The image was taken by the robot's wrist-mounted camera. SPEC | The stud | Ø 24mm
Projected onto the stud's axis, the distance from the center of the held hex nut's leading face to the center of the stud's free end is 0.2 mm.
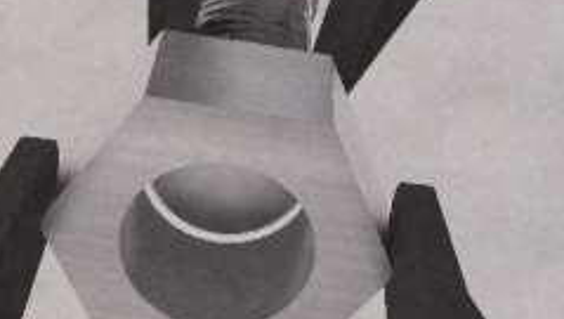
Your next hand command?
It's lined up and straight, so push it straight on.

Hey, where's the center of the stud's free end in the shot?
x=227, y=167

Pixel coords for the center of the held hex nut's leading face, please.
x=226, y=168

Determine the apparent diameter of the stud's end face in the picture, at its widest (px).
157 px

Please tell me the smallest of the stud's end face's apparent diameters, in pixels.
136 px

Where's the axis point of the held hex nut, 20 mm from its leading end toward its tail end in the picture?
x=217, y=247

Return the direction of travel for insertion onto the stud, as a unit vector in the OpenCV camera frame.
[0.03, -0.44, 0.90]

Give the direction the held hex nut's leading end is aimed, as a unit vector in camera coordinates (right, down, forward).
[0.03, -0.45, 0.89]

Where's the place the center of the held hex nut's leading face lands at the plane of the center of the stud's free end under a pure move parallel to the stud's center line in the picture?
x=227, y=167

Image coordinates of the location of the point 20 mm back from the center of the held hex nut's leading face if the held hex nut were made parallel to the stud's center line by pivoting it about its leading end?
x=217, y=246
